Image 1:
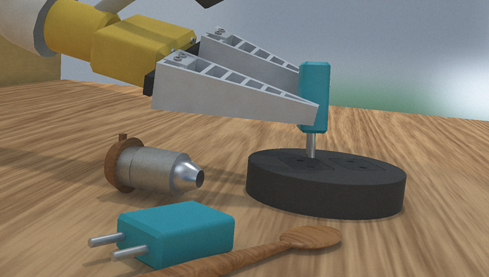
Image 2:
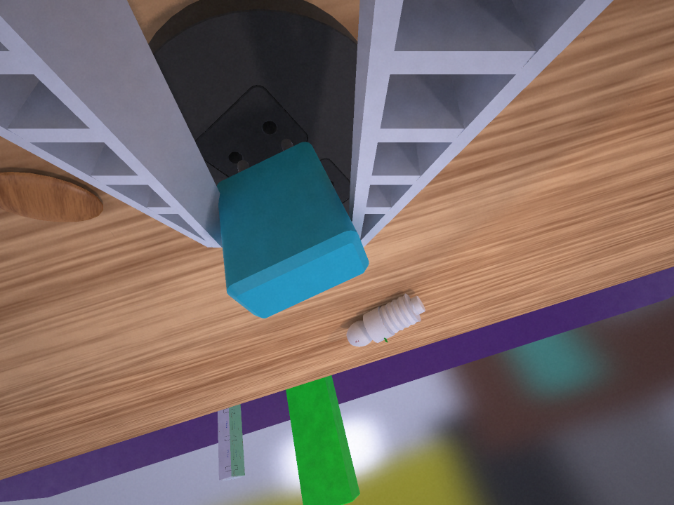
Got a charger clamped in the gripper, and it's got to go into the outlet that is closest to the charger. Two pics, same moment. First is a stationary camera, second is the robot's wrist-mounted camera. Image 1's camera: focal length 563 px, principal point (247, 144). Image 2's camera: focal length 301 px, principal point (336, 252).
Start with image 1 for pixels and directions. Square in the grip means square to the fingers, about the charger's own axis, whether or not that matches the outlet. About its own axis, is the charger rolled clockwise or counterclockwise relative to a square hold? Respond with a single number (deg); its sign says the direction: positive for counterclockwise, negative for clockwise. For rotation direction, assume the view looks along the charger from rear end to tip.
18
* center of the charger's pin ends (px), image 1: (310, 156)
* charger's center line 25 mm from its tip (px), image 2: (275, 191)

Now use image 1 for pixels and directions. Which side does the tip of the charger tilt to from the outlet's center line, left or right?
right

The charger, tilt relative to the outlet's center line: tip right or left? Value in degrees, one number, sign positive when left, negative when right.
-3
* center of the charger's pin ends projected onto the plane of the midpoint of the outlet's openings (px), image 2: (263, 147)

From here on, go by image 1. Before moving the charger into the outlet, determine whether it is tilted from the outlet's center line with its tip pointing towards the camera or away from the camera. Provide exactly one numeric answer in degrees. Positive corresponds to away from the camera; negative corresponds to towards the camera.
-4

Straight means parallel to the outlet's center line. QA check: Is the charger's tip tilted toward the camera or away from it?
The tip is tilted 4° toward the camera.

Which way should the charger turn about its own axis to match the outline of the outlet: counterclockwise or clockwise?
counterclockwise
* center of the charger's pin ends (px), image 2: (264, 153)
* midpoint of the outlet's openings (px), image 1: (305, 163)
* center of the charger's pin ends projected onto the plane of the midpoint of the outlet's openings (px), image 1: (309, 162)
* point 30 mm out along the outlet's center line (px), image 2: (260, 193)
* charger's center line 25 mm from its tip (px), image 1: (311, 121)
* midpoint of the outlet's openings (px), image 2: (252, 143)

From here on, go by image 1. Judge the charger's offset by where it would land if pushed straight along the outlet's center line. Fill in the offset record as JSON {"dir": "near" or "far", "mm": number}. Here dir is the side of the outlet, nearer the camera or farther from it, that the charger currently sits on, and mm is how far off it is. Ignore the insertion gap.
{"dir": "far", "mm": 3}

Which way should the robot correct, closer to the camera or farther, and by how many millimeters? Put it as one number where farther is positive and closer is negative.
-3 mm
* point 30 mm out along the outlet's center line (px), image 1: (309, 121)
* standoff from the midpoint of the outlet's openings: 5 mm
